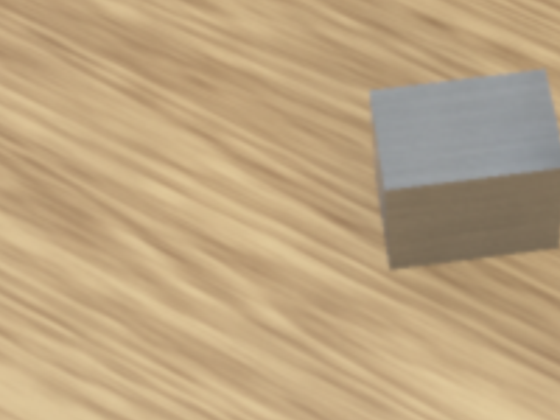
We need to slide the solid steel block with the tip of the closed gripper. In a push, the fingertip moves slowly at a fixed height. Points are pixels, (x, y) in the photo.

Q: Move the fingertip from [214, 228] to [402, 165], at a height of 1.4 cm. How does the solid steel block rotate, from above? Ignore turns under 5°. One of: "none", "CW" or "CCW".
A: CW
